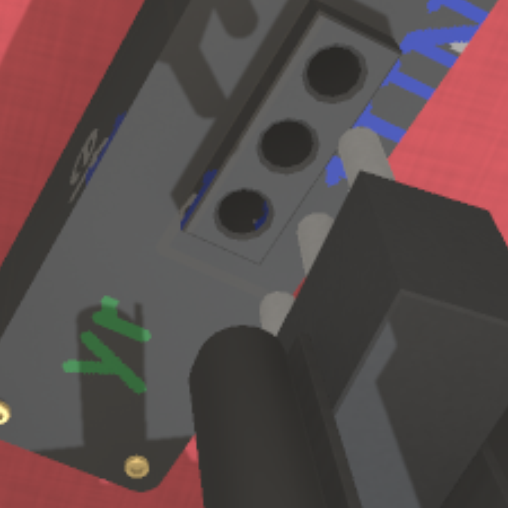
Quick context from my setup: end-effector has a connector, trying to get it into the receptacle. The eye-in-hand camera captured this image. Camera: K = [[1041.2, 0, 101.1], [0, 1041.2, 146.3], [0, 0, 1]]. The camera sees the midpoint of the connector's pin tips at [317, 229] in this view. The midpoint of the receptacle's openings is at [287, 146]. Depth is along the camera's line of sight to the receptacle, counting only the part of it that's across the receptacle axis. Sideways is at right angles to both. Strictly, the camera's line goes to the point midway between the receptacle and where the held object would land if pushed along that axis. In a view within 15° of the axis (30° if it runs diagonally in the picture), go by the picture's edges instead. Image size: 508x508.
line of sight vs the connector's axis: 32.7°
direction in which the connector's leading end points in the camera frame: [0.06, -0.46, 0.89]
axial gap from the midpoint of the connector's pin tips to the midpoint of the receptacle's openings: 20.8 mm
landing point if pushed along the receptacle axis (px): [290, 151]
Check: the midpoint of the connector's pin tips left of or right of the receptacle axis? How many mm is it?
right, 0.1 mm
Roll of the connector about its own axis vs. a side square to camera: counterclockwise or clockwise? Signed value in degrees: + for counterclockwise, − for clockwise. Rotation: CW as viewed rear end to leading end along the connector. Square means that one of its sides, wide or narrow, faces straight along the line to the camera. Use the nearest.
-34.3
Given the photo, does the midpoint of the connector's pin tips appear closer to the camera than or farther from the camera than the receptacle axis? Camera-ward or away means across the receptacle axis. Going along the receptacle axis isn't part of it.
farther
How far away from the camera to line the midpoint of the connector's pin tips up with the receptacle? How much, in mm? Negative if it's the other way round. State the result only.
-0.9
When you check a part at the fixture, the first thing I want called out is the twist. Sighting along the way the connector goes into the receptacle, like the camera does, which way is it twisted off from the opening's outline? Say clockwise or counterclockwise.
counterclockwise
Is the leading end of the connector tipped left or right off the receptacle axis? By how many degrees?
right, 2.9°
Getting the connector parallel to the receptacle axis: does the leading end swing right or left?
left
